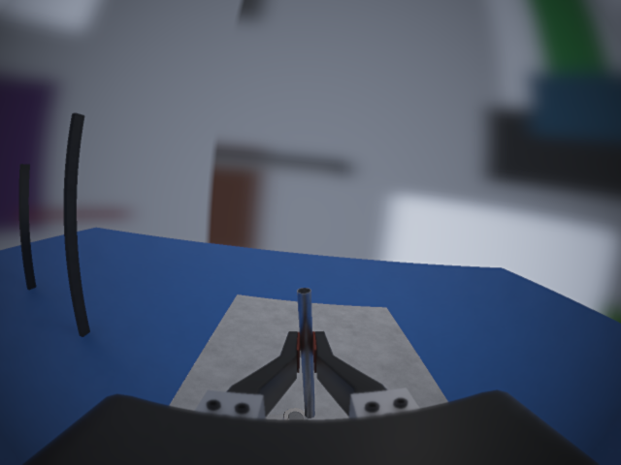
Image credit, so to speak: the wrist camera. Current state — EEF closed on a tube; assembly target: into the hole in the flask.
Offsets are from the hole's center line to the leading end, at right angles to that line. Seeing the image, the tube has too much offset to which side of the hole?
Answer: The right

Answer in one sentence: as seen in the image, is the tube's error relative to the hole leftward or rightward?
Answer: Its error is rightward.

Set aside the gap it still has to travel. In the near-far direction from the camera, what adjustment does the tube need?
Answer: Move it nearer the camera.

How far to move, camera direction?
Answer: 4 mm toward the camera.

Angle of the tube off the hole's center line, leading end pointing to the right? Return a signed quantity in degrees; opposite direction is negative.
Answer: 12

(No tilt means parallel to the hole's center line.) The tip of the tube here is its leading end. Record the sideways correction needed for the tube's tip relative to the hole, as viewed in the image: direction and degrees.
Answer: Left, 12°

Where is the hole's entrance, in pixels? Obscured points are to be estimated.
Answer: (295, 417)

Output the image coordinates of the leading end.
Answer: (310, 414)

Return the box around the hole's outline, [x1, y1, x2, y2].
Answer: [288, 411, 303, 423]

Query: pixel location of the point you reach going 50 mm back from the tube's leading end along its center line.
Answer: (307, 359)

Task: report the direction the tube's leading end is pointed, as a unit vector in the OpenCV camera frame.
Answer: [0.04, 0.97, 0.22]

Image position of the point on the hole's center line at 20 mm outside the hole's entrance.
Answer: (300, 399)

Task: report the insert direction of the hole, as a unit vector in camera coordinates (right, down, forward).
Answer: [-0.16, 0.95, 0.27]

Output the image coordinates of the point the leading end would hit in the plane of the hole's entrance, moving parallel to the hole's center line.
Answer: (309, 415)
